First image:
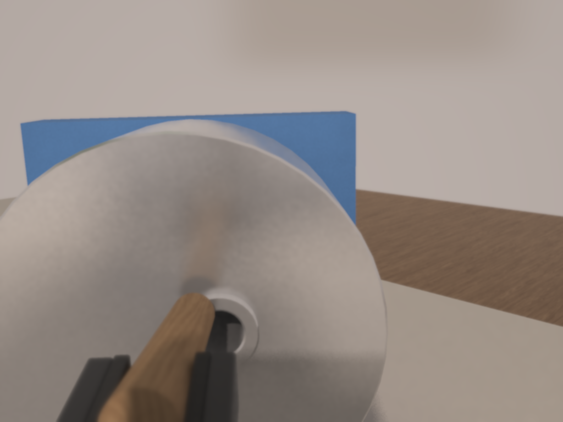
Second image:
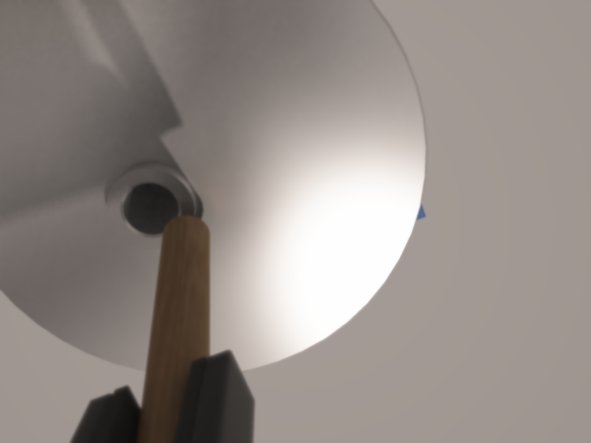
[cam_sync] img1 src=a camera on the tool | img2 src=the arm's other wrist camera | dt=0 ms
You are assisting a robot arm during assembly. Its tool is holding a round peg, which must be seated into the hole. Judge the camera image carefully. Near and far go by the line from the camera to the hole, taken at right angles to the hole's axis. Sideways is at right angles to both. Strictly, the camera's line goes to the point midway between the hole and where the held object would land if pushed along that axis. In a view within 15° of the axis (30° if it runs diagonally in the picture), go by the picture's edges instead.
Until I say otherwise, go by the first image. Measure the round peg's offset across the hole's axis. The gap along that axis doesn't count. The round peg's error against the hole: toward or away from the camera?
Toward
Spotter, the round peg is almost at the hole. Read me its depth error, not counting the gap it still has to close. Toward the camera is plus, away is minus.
+5.8 mm
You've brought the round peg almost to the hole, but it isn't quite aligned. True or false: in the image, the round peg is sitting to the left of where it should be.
True
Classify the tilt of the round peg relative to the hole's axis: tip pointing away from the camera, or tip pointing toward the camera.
Away
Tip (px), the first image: [193, 313]
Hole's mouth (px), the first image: [219, 334]
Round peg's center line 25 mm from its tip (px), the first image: [181, 339]
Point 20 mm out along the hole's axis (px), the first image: [214, 372]
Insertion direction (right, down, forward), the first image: [-0.04, -0.21, 0.98]
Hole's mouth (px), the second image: [150, 210]
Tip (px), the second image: [186, 235]
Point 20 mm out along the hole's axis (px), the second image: [135, 245]
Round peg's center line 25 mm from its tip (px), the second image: [182, 306]
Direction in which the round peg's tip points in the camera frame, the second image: [-0.11, -0.51, 0.85]
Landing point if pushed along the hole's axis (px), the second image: [188, 229]
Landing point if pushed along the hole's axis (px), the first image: [195, 308]
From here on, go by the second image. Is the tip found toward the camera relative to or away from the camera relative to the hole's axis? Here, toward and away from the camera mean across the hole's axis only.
Away
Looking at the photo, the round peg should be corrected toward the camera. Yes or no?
Yes
